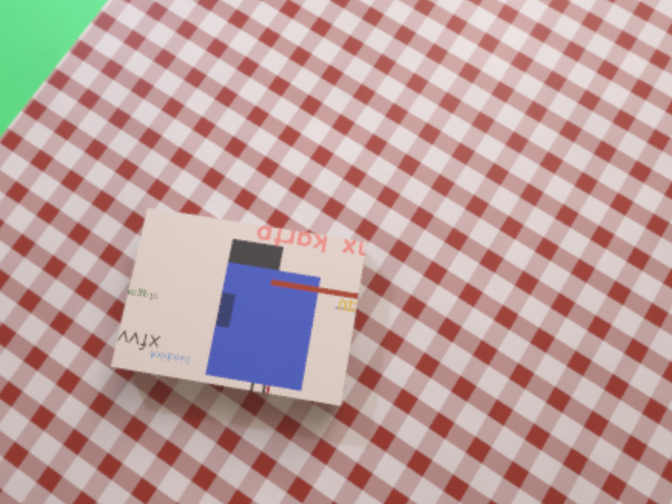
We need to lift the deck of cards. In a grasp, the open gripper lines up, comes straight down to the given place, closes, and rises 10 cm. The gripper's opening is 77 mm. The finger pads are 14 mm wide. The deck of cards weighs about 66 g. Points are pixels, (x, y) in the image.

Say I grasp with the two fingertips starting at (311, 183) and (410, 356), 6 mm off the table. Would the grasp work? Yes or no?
No
